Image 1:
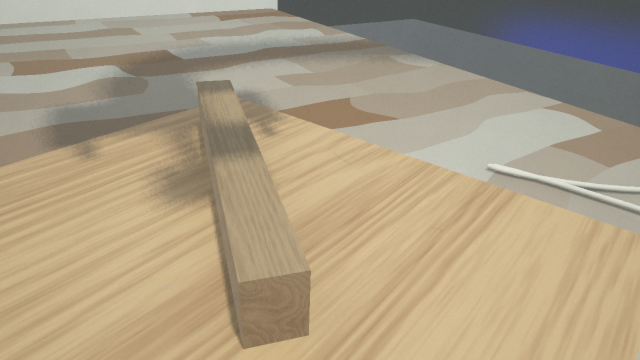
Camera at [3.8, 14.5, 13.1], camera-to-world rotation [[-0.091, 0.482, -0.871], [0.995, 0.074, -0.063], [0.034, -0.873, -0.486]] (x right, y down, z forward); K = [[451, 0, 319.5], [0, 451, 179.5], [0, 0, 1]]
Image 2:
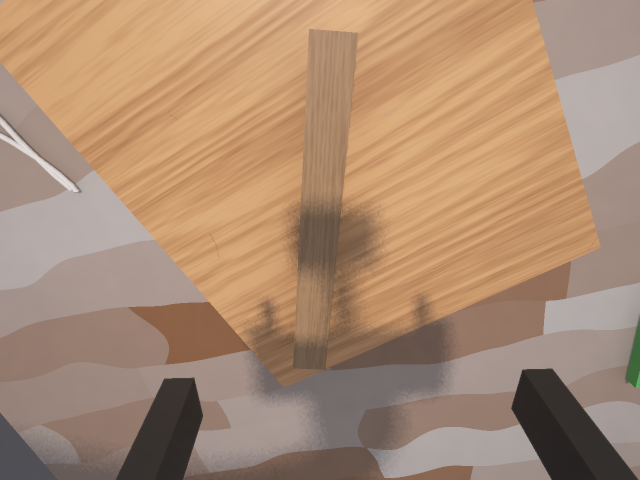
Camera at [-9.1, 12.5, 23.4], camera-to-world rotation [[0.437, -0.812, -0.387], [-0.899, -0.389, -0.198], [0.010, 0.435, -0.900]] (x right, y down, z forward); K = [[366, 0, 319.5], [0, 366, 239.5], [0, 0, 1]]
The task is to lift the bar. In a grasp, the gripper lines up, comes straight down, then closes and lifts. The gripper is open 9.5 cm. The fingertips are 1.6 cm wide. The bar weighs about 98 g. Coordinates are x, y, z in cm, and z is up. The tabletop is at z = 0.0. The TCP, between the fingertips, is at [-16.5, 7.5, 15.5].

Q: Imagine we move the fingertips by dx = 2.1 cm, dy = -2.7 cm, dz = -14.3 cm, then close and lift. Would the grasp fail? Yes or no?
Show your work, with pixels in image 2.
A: Open fingertips: [312, 206] and [460, 202]
Their height above the table: 1.3 cm
Way in: a finger hits the bar at [311, 205].
Answer: Yes

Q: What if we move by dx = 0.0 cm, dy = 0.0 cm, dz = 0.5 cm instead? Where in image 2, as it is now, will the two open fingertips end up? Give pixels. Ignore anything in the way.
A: [193, 411] and [525, 403]
